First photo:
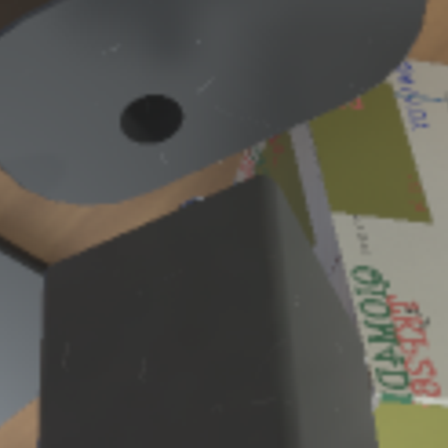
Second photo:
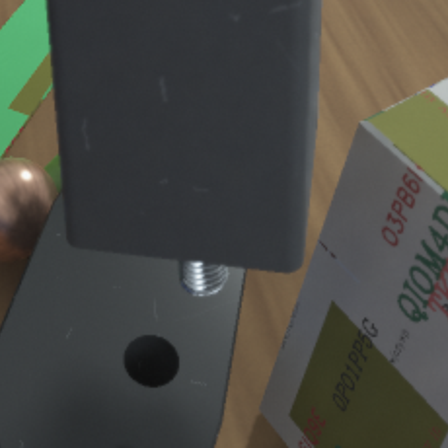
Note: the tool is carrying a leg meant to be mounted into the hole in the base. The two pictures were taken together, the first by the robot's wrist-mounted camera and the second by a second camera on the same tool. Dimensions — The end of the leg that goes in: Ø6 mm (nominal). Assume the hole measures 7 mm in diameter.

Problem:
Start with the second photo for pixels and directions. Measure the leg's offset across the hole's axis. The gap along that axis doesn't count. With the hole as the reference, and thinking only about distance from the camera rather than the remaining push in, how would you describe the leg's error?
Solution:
Further from the camera than the target
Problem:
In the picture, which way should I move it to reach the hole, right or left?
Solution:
left
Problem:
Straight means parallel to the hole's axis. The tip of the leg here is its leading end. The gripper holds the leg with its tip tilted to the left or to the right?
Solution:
The tip is tilted to the right.
